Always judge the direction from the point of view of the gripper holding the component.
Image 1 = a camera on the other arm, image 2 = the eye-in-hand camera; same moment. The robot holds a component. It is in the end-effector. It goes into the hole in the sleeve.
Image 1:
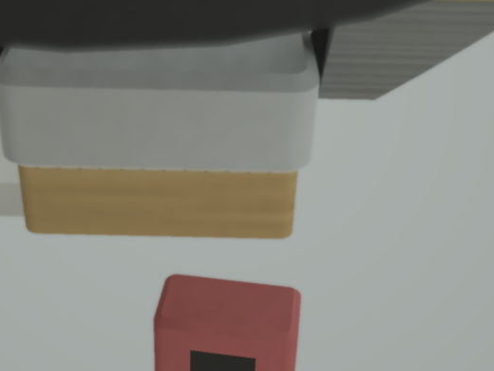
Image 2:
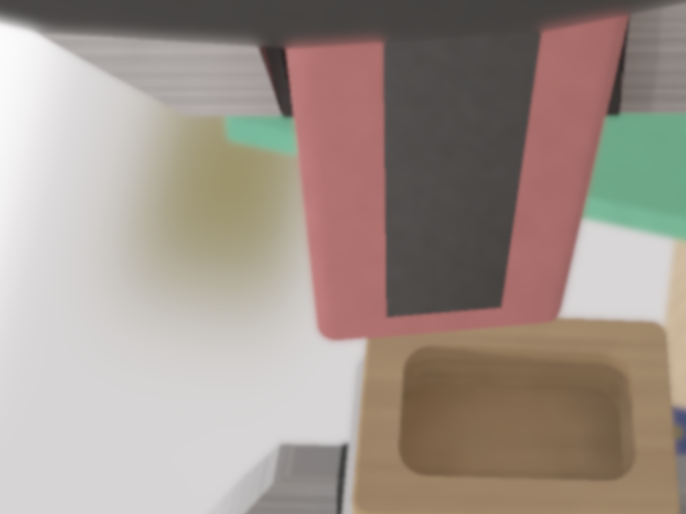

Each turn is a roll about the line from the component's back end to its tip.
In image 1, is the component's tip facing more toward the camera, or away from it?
toward
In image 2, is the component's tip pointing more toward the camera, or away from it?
away
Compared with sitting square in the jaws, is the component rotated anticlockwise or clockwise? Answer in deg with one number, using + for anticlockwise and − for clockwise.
+8
